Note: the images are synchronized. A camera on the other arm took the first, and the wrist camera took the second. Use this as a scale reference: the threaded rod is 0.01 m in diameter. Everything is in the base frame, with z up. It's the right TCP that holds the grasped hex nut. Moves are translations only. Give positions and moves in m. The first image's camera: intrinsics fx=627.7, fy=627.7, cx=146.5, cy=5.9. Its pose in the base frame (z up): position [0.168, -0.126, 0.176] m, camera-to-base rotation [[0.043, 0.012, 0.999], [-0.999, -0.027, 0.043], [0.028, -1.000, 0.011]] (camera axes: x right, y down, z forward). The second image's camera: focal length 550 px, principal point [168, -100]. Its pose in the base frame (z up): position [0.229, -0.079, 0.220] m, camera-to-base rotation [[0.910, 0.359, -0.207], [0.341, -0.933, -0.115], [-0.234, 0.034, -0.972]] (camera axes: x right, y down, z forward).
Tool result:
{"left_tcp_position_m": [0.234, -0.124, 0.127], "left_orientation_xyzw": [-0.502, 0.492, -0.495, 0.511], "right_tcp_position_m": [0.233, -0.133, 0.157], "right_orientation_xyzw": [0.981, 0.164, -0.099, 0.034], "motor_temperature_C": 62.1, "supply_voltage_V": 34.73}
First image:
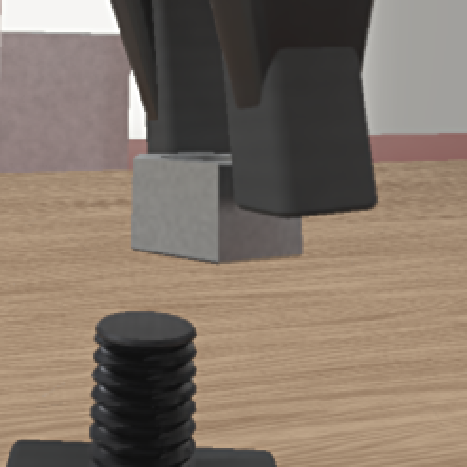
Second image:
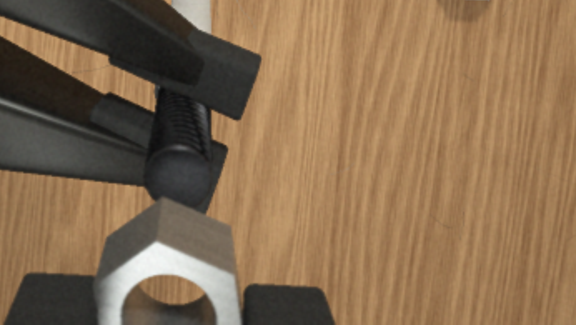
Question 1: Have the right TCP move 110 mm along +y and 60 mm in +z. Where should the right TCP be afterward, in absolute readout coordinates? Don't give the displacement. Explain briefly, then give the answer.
Now at [0.233, -0.133, 0.157]
Move by [0.000, 0.110, 0.060]
x: 0.233 + 0.000 = 0.233
y: -0.133 + 0.110 = -0.023
z: 0.157 + 0.060 = 0.217
Answer: [0.233, -0.023, 0.217]
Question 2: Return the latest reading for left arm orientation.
[-0.502, 0.492, -0.495, 0.511]
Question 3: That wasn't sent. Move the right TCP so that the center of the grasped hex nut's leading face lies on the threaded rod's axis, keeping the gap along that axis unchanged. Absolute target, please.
[0.231, -0.126, 0.157]
